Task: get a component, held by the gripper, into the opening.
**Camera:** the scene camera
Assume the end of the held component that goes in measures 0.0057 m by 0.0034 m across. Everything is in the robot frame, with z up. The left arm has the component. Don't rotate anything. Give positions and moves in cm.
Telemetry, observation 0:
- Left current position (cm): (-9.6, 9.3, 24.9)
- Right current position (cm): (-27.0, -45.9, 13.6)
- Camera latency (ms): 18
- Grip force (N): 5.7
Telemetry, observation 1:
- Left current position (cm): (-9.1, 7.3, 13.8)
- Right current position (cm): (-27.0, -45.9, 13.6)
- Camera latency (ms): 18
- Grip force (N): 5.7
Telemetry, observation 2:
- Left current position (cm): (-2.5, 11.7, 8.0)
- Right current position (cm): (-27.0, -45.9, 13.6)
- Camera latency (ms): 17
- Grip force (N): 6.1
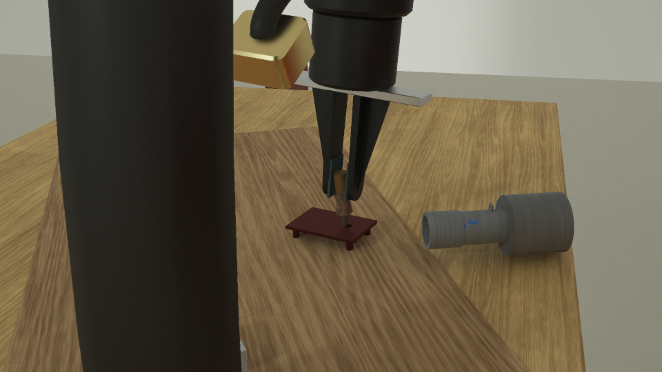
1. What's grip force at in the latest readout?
6.1 N
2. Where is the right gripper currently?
(-27.0, -45.9, 13.6)
